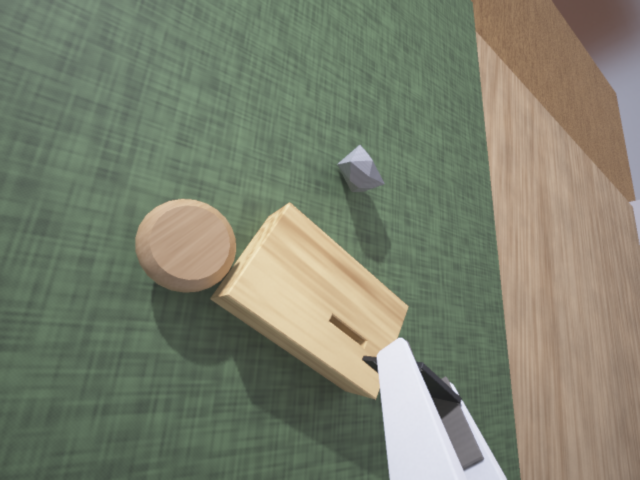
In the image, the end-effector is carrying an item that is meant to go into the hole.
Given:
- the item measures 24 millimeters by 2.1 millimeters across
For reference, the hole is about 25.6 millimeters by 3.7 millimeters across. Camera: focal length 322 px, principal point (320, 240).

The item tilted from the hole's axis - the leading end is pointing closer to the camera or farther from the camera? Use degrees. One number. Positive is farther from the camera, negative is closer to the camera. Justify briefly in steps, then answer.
If it were straight, the item would be seen about 43° from end-on
It's seen about 43° from end-on
Its back end leans 43 - 43 = 0°
=> 0
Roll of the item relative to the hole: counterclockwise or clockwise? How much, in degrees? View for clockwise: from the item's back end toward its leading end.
3° clockwise
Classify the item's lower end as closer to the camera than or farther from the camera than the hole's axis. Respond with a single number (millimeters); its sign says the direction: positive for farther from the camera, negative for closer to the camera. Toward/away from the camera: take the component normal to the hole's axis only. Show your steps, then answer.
Leading end at (380, 372), hole at (348, 331)
Gap along the axis ≈ 25.2 mm
Pushed straight in, it lands at (345, 366)
Its miss has a component of 1.1 px closer to the camera
Scale that way ≈ 1.57 px/mm
Offset = 1.1 / 1.57 = 0.7 mm
=> -0.7
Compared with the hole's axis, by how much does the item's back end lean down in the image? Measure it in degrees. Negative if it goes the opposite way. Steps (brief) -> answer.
Leading end at (380, 372)
30 mm back along its center line: (438, 382)
If it were straight, that would be at (438, 382)
The difference has a component of 0.0 px down in the image
At about 3.01 px/mm, that's 0.0 / 3.01 = 0.0 mm
Its back end leans asin(0.0 / 30) = 0° that way
=> 0
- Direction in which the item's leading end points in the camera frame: [-0.54, 0.21, 0.81]
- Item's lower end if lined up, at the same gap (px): (382, 332)
